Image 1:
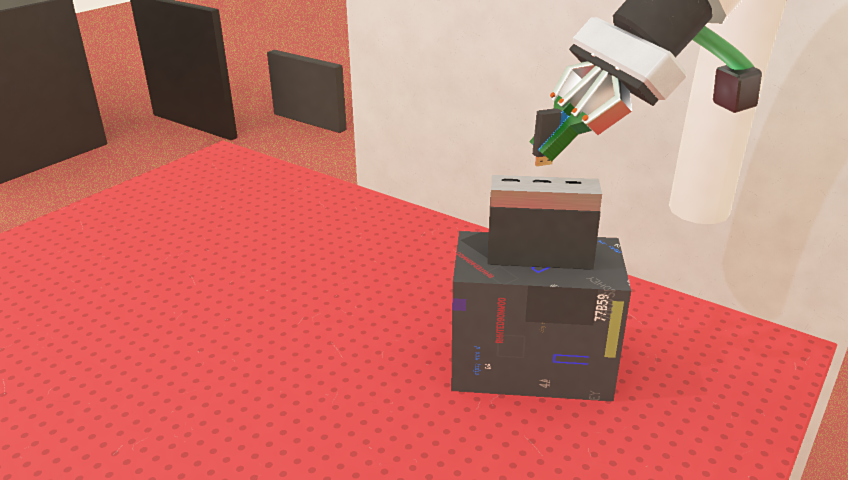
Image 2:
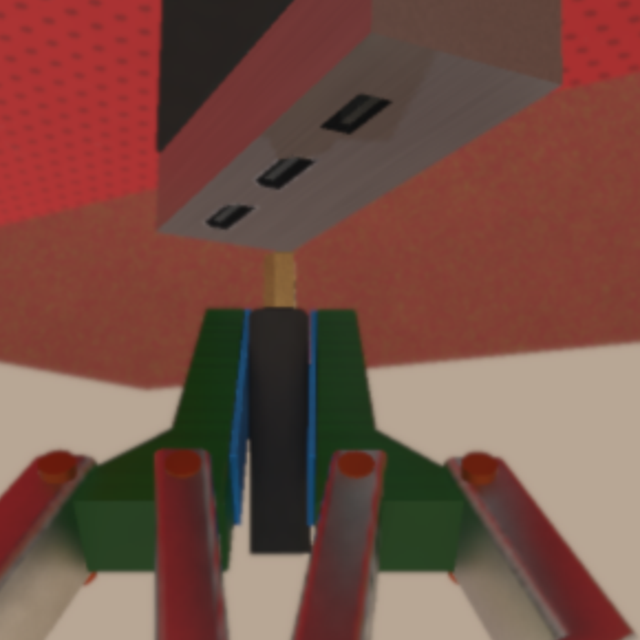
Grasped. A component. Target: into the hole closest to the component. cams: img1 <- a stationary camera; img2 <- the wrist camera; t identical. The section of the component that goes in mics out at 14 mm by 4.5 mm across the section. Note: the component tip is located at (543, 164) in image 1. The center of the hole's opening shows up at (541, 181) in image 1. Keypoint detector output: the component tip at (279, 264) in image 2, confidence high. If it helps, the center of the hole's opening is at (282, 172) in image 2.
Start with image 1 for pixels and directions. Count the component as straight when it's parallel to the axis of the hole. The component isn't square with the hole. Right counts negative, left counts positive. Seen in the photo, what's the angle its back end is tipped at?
-2°
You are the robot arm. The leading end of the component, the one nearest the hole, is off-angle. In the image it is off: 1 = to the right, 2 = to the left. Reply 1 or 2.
2
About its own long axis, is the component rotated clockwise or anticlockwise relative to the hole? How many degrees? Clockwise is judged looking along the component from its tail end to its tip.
25 degrees anticlockwise
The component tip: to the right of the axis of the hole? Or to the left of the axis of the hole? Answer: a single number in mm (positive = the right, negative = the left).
-0.2
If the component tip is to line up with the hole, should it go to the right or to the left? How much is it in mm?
0.2 mm right
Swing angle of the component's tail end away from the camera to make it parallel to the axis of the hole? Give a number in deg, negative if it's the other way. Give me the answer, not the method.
1
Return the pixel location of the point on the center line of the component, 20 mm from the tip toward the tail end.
(545, 141)
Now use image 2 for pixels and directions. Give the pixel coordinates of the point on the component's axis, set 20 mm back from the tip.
(280, 392)
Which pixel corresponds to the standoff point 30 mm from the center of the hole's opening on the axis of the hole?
(277, 362)
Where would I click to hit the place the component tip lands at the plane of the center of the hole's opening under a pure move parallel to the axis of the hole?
(282, 173)
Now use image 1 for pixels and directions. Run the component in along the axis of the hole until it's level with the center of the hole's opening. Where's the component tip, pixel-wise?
(541, 181)
